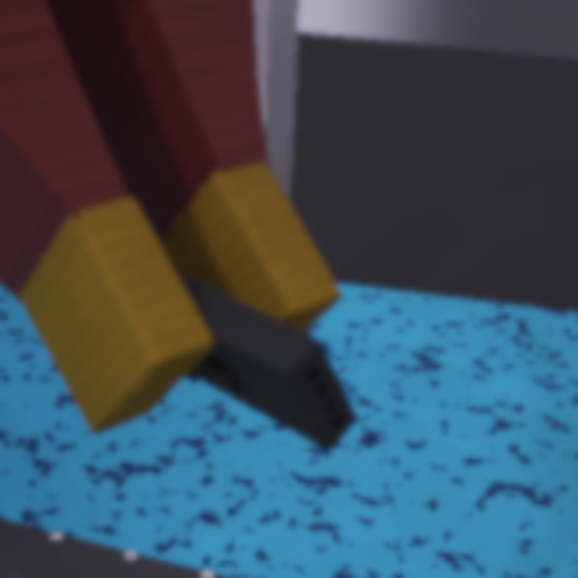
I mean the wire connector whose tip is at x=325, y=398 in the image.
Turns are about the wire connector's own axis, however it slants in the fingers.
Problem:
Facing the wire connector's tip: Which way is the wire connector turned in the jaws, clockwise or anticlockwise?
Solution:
Anticlockwise
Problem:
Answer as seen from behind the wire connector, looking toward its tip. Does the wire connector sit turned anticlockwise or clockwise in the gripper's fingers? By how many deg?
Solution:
29° clockwise
